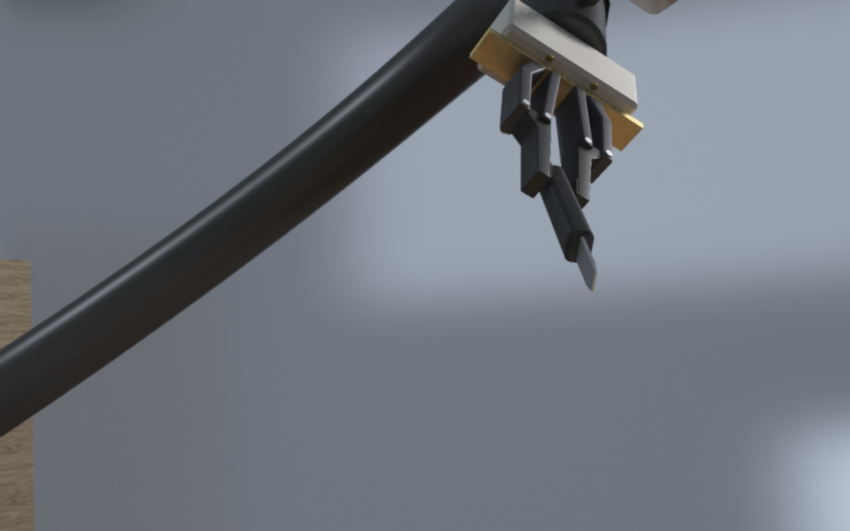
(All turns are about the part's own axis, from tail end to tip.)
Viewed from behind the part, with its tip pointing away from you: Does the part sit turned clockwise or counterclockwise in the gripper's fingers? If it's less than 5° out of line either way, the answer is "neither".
Clockwise
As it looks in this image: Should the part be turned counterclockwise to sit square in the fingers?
No
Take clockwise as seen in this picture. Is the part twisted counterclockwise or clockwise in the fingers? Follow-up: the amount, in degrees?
27° counterclockwise
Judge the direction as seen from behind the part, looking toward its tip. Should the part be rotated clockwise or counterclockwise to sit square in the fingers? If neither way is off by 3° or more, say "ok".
Counterclockwise
